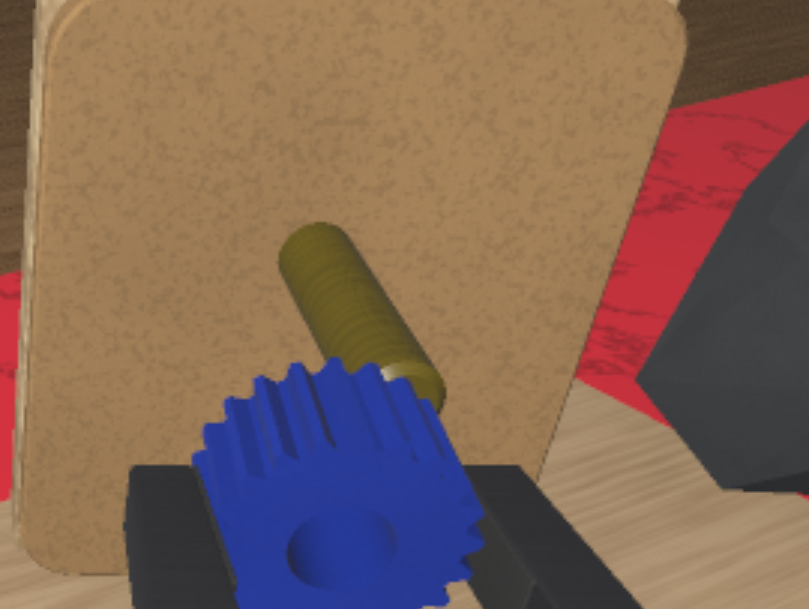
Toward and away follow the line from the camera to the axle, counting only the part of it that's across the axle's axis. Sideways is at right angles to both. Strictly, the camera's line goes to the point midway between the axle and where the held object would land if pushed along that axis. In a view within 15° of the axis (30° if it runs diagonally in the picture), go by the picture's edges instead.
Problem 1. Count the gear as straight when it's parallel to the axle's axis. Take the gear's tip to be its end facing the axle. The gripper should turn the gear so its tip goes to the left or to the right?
So the tip goes to the left.
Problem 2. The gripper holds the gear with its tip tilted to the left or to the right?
The tip is tilted to the right.
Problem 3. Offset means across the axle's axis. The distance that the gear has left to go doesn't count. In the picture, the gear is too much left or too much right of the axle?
Too much left
